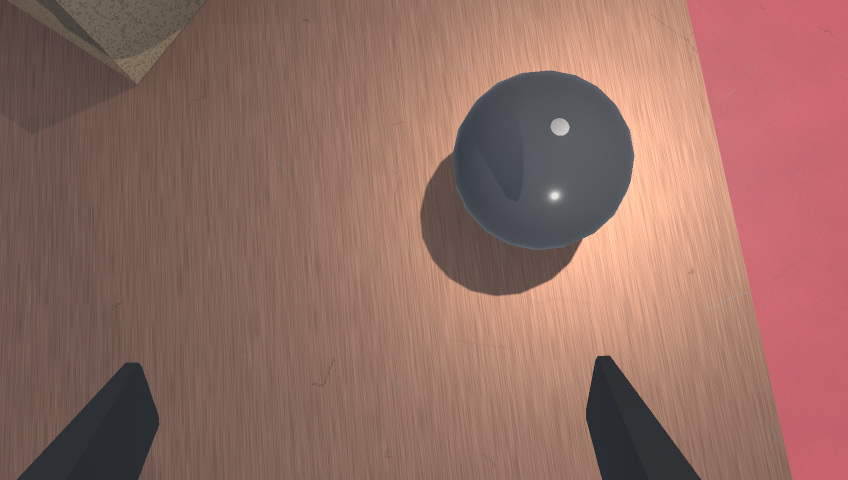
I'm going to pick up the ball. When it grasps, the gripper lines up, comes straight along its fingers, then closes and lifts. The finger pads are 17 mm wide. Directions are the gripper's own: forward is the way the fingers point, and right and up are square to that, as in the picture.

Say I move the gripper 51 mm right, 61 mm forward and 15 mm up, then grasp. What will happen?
It slips out as the fingers close.
